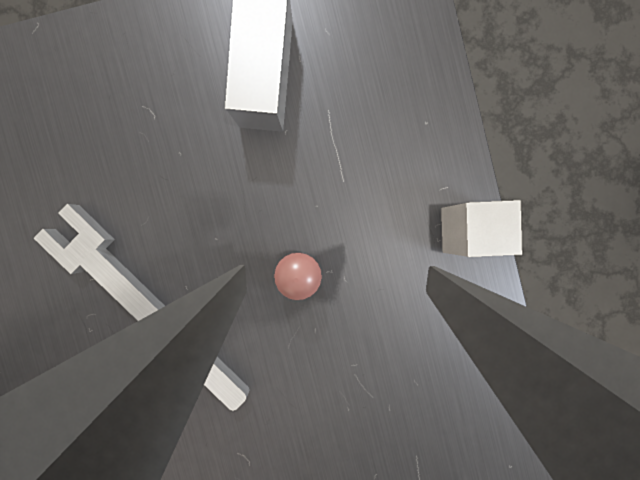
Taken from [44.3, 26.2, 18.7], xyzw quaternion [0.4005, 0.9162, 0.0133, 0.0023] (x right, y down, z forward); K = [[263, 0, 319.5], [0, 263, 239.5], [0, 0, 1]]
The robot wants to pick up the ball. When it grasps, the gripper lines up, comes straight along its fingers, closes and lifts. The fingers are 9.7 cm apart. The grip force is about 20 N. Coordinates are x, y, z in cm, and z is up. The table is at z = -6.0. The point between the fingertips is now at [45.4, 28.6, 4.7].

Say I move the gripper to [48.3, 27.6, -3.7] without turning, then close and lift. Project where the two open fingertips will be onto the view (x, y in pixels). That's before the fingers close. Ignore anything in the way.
[240, 278] and [354, 278]

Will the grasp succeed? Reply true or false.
true
